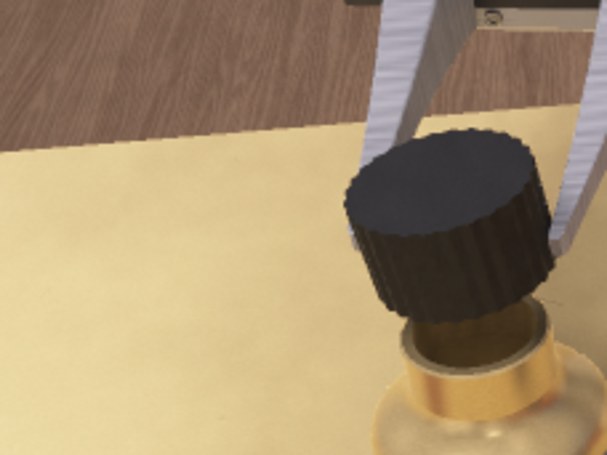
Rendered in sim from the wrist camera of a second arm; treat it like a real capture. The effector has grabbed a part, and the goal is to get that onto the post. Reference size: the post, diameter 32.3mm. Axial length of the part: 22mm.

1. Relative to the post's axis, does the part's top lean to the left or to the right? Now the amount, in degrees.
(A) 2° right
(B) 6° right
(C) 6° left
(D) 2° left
C

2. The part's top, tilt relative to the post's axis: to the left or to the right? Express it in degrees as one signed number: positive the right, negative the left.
-6

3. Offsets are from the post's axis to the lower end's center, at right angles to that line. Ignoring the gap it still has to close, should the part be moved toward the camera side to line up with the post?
Yes

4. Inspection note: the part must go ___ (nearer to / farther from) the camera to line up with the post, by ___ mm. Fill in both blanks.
Nearer to, 7 mm

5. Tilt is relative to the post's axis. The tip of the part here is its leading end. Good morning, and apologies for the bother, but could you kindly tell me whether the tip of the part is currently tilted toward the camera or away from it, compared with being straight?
Toward

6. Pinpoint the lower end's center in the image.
x=468, y=266

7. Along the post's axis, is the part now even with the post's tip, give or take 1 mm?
no

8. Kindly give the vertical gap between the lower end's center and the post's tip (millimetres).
11 mm

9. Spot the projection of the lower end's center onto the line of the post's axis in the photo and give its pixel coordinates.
x=466, y=287

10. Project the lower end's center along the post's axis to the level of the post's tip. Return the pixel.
x=476, y=306
